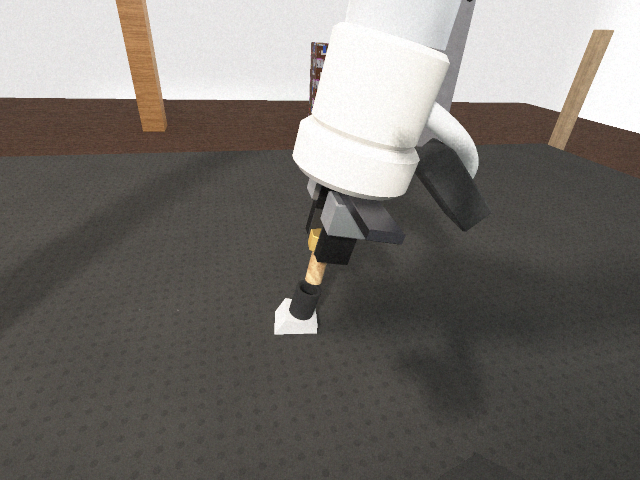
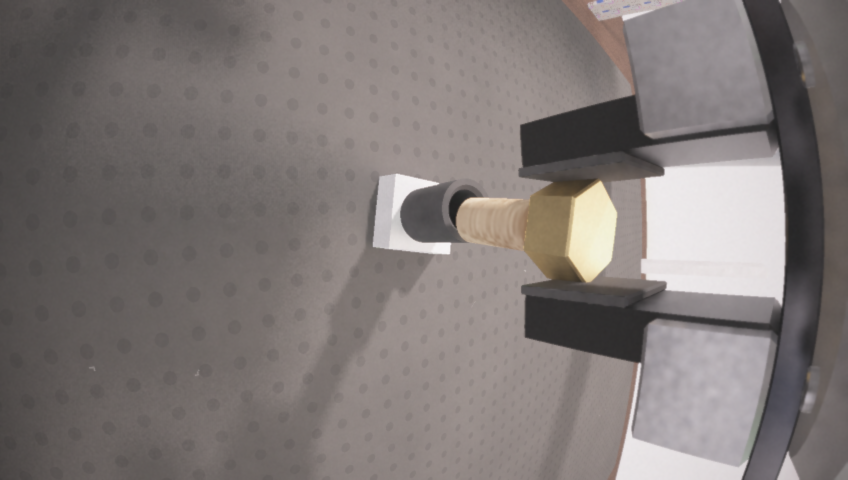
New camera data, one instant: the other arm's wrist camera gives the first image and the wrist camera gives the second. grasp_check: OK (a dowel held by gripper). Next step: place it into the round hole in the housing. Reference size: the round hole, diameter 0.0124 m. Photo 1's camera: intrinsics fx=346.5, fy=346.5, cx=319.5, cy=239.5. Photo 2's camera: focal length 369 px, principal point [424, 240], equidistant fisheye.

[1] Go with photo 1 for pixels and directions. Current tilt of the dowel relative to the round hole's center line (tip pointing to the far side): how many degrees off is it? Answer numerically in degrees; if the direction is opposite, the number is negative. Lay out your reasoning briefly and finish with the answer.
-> Tip at [313, 280]
10 mm back along its center line: [316, 268]
If it were straight, that would be at [317, 269]
The difference has a component of 0.7 px to the far side
At about 0.79 px/mm, that's 0.7 / 0.79 = 0.9 mm
Its back end leans asin(0.9 / 10) = 5° that way, so its tip points to the near side
=> -5
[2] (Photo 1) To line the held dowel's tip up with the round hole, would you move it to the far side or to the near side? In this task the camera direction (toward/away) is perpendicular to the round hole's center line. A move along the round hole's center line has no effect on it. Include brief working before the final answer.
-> Photo 1: tip at [313, 280], round hole at [309, 287]
Photo 2: tip at [473, 220], round hole at [468, 210]
Let g be the gap along the axis, d the offset away from photo 1's camera, and s the offset to the right in photo 1
s ≈ 1.0 mm
In photo 1 it looks 6.2 mm out along the axis: 0.8 g + 0.6 d = 6.2
In photo 2 it looks 2.8 mm across the axis (down is positive): 0.87 d - 0.49 s = 2.8
Solving: g = 4.9 mm, d = 3.8 mm
=> Near side
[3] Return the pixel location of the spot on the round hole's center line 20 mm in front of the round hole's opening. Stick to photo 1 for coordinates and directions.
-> [316, 265]
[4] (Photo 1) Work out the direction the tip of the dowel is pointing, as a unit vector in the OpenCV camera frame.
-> [-0.23, 0.89, 0.40]
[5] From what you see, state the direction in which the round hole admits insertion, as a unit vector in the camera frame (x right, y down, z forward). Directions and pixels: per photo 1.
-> [-0.28, 0.83, 0.49]
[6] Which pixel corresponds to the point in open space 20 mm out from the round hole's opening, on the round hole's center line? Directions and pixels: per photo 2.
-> [520, 204]
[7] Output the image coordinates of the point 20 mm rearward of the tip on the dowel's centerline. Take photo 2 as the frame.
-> [531, 225]
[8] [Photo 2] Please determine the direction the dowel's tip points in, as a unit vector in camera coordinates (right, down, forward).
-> [-0.57, -0.10, 0.82]
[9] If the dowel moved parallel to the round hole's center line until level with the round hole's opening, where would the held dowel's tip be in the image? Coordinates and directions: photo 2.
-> [462, 221]
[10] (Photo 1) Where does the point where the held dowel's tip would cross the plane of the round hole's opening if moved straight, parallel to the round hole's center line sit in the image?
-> [311, 285]
